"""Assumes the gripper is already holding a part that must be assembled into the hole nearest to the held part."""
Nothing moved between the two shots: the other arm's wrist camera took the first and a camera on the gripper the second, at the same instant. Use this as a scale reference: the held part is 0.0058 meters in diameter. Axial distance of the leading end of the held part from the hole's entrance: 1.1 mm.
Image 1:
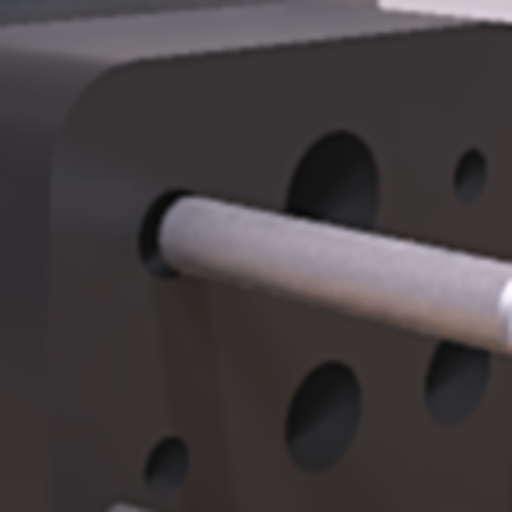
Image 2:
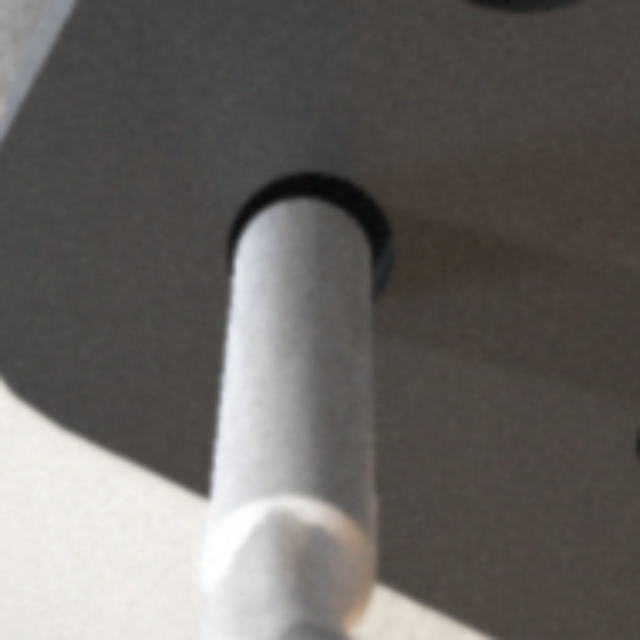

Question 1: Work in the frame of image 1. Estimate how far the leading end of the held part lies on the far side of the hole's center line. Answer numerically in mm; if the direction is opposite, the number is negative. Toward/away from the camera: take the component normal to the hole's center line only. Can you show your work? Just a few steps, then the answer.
Image 1: leading end at (181, 233), hole at (171, 234)
Image 2: leading end at (304, 258), hole at (311, 251)
Let g be the gap along the axis, d the offset away from image 1's camera, and s the offset downward in image 1
s ≈ -0.3 mm
In image 1 it looks 0.7 mm out along the axis: 0.72 g + 0.69 d = 0.7
In image 2 it looks 0.3 mm out along the axis: 0.34 g - 0.68 d + 0.65 s = 0.3
Solving: g = 1.1 mm, d = -0.2 mm
Answer: -0.2
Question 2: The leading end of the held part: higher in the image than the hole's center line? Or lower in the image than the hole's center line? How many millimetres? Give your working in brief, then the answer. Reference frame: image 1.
Leading end at (181, 233), hole at (171, 234)
Gap along the axis ≈ 1.1 mm
Pushed straight in, it lands at (171, 230)
Its miss has a component of 3.5 px up in the image
Scale that way ≈ 12.77 px/mm
Offset = 3.5 / 12.77 = 0.3 mm
Answer: Higher, 0.3 mm
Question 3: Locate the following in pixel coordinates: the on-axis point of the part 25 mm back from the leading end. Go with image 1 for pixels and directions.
(443, 293)
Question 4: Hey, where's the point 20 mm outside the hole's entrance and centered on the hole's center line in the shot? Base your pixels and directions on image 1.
(373, 282)
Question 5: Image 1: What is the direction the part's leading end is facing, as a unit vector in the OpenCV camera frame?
[-0.67, -0.18, 0.72]
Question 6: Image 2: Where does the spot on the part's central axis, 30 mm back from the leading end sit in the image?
(290, 557)
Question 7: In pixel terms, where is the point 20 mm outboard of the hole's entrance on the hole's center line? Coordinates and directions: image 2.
(305, 432)
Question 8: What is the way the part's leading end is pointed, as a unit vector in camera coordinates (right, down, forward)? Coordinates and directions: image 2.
[0.00, -0.28, 0.96]
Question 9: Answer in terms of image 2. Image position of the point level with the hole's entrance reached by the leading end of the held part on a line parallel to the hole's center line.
(304, 249)
